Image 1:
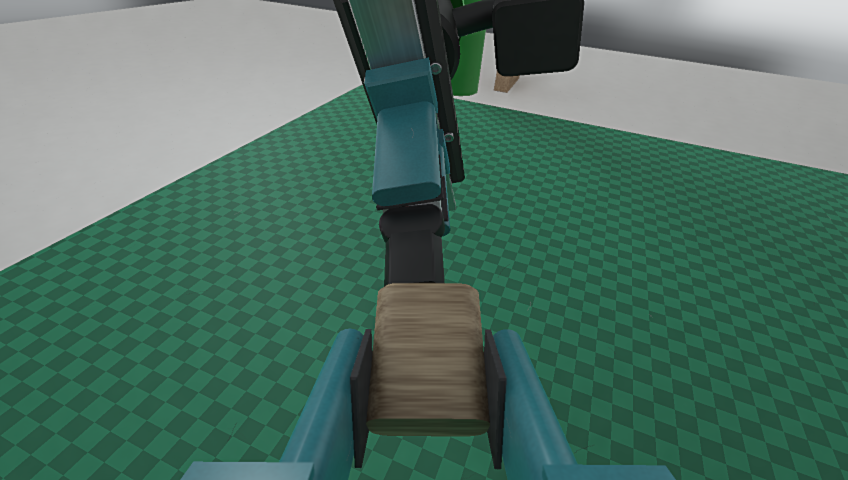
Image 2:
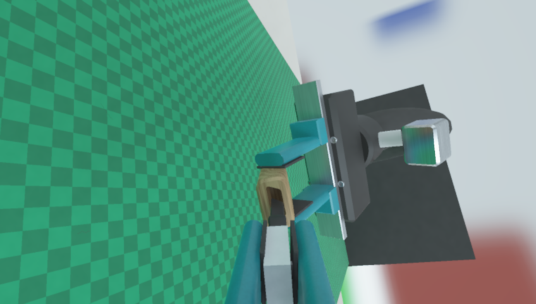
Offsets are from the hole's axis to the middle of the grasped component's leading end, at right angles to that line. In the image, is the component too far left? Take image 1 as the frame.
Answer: Yes
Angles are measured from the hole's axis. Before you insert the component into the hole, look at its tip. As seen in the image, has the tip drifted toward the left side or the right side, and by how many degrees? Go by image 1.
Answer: The right side, 2 degrees
